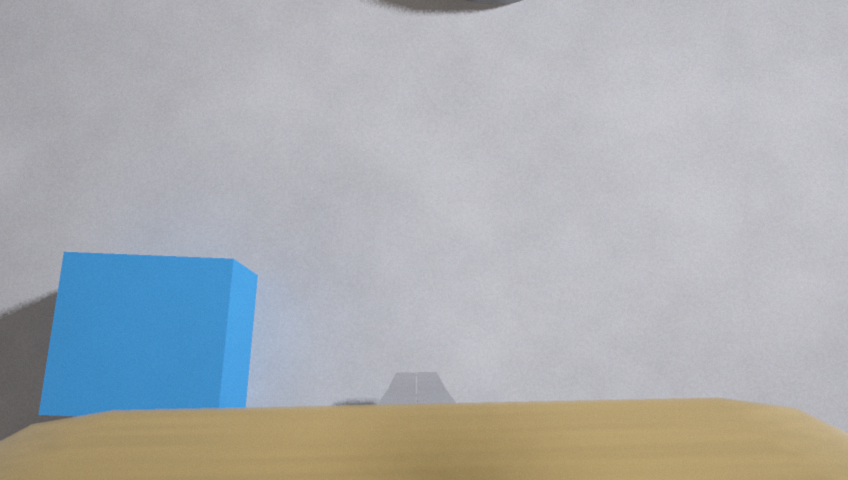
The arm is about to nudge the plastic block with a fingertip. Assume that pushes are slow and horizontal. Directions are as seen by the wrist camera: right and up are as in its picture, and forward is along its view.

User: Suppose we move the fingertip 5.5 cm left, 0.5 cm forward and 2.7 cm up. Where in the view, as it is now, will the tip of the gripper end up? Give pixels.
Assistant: (196, 269)

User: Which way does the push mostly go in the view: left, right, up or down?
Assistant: left

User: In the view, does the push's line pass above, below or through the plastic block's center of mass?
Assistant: Above it

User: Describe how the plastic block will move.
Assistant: It slides, and turns counterclockwise by about 30° (seen from above).

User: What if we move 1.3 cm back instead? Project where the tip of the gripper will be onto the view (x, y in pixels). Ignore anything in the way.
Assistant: (415, 392)
